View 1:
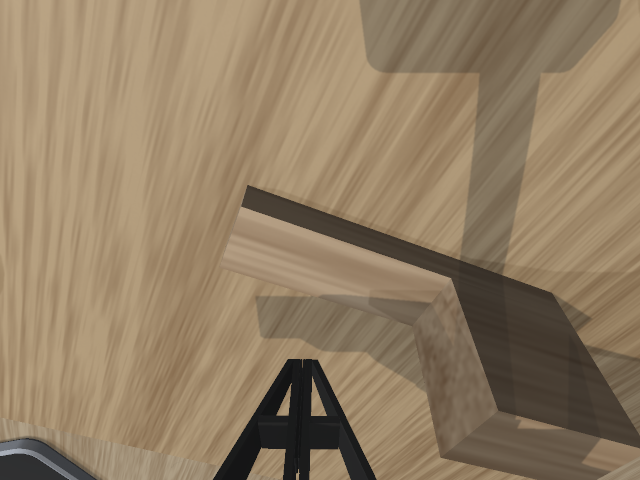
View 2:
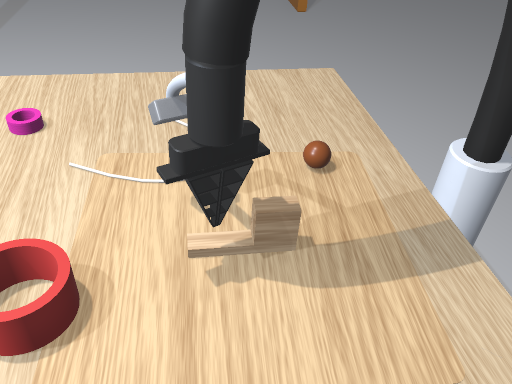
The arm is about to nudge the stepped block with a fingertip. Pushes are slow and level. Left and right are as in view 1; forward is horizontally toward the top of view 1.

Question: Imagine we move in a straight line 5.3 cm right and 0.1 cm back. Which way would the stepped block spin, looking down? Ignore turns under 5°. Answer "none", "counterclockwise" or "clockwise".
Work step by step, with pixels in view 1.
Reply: The push goes from (303, 367) to (493, 370).
In view 1, it goes mostly right.
The center of mass is at (463, 336). Projected to the push's height, it's at (481, 392).
The push's line passes above the center of mass.
Pushing right, above the center of mass, turns it clockwise.
Answer: clockwise

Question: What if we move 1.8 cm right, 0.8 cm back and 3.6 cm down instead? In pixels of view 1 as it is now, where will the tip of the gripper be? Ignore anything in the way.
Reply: (357, 296)
